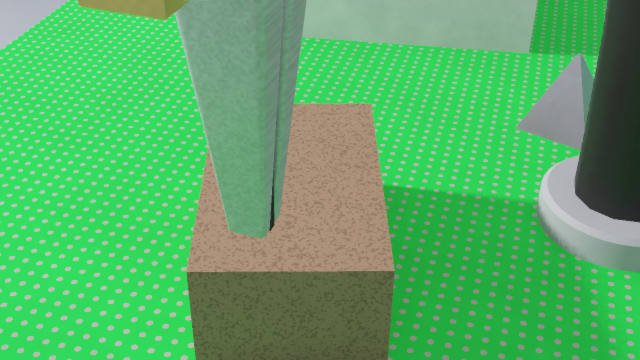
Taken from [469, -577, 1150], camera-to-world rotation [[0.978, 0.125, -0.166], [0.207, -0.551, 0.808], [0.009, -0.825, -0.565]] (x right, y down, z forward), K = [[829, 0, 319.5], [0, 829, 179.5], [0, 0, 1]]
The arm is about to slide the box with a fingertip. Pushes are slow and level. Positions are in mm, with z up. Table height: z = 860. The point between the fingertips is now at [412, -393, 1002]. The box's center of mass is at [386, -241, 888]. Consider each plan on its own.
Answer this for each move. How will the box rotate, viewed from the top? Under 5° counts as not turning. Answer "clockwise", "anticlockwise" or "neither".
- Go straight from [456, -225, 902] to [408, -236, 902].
neither
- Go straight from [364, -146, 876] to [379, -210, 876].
neither
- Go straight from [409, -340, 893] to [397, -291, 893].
neither
